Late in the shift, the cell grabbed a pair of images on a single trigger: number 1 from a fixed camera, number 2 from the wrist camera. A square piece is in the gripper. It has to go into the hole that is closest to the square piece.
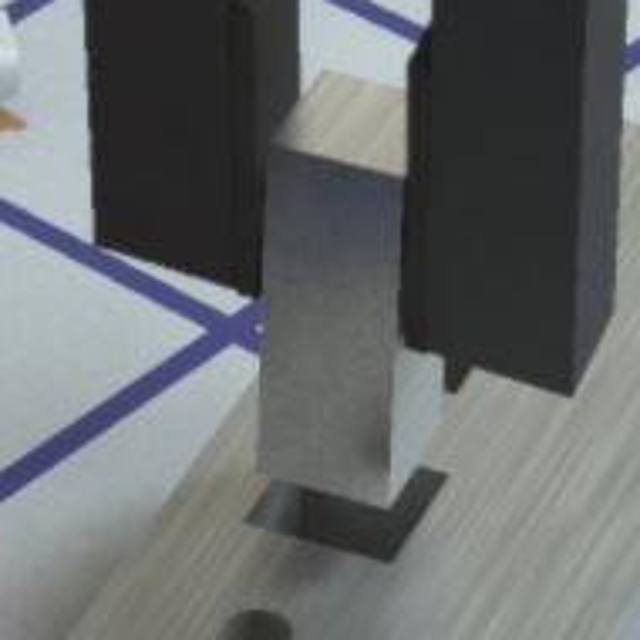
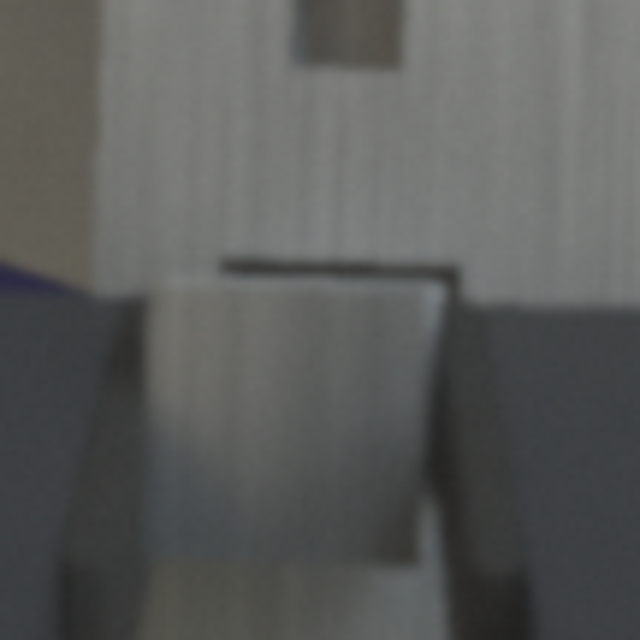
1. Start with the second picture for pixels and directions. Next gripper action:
It's lined up and straight, so push it straight in.
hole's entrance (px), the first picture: (347, 498)
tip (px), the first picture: (348, 451)
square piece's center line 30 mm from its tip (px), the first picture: (360, 165)
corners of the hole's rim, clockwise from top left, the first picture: (303, 433), (450, 474), (392, 565), (241, 522)
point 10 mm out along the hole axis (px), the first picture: (351, 405)
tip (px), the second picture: (332, 390)
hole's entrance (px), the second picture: (337, 383)
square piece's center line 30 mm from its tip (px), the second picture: (291, 418)
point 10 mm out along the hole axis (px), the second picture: (327, 391)
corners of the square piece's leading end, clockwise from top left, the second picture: (225, 276), (445, 283), (440, 505), (218, 498)
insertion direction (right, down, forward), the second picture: [0.05, 0.06, 1.00]
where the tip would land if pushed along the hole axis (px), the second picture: (337, 387)
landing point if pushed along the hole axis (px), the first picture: (346, 499)
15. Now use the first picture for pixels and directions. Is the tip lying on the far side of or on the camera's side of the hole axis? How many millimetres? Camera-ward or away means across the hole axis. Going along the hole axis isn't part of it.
camera's side, 0.2 mm
